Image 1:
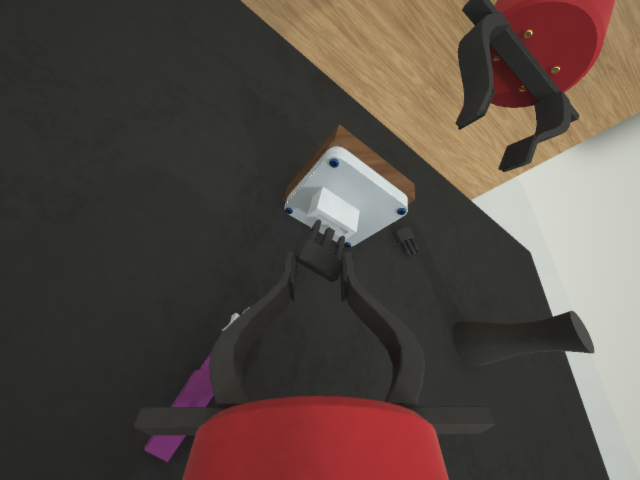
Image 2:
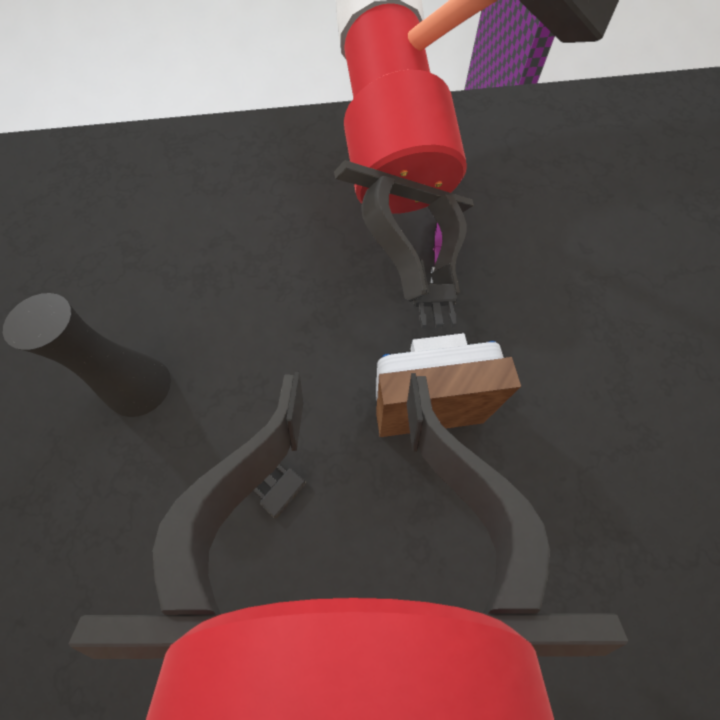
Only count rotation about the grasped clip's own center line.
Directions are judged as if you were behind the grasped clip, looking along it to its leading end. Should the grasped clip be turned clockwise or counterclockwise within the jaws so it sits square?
counterclockwise
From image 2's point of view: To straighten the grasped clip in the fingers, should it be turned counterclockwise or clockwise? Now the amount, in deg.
clockwise, 32.7 degrees
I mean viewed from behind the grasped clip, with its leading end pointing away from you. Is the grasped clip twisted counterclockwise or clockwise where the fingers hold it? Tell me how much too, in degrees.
clockwise, 32.7 degrees
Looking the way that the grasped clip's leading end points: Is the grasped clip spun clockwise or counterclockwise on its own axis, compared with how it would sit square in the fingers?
clockwise
